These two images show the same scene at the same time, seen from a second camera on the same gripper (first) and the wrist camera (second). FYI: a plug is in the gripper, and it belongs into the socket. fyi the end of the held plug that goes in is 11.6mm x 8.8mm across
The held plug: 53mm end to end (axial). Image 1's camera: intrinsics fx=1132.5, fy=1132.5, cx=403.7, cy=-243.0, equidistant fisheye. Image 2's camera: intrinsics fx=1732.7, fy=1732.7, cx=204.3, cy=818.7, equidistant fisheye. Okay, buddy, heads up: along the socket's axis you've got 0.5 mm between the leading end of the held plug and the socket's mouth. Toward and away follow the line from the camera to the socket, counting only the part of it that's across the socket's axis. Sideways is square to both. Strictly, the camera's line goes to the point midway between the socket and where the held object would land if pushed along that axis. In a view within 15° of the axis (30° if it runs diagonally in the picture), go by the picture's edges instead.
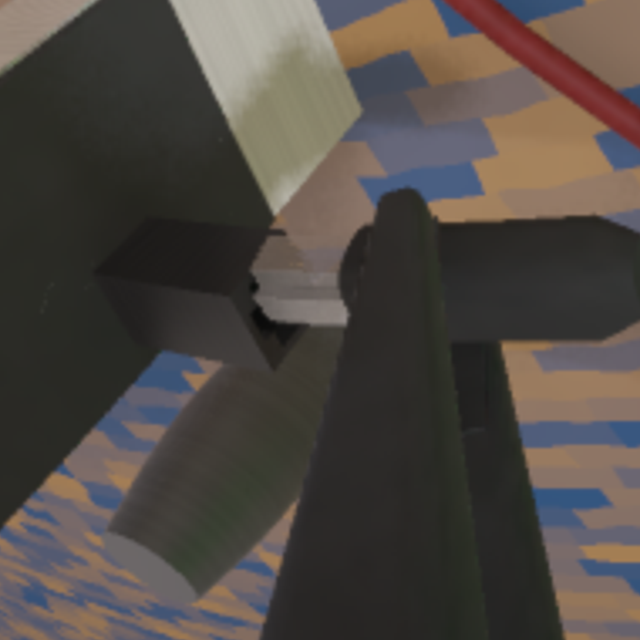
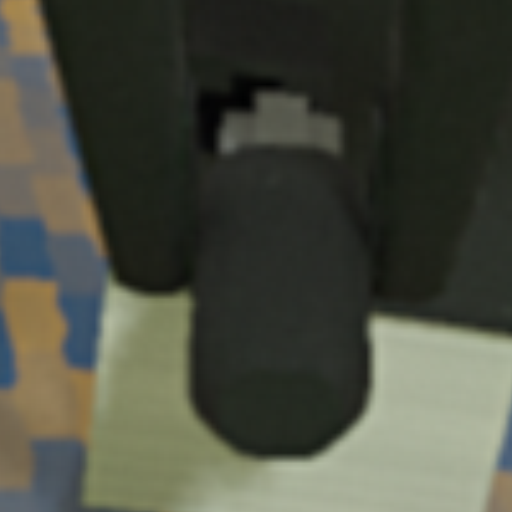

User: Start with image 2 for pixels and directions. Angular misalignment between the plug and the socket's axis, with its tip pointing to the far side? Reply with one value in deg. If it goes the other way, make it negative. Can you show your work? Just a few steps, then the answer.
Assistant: Tip at (281, 142)
50 mm back along its center line: (279, 396)
If it were straight, that would be at (290, 344)
The difference has a component of 53.0 px to the far side
At about 11.26 px/mm, that's 53.0 / 11.26 = 4.7 mm
Its tail end leans asin(4.7 / 50) = 5° that way, so its tip points to the near side
Answer: -5

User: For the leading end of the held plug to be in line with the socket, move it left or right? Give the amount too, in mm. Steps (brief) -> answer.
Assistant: Tip at (281, 142), socket at (250, 127)
Gap along the axis ≈ 0.5 mm
Pushed straight in, it lands at (281, 141)
Its miss has a component of 30.4 px right
Scale that way ≈ 9.67 px/mm
Offset = 30.4 / 9.67 = 3.1 mm
Answer: 3.1 mm left
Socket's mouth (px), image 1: (279, 301)
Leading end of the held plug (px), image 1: (276, 279)
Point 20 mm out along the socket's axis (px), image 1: (397, 315)
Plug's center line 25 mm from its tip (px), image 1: (436, 282)
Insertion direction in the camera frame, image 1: [-0.83, 0.19, 0.53]
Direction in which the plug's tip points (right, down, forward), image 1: [-0.87, 0.22, 0.45]
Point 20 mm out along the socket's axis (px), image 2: (250, 192)
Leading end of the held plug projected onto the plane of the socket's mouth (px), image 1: (273, 279)
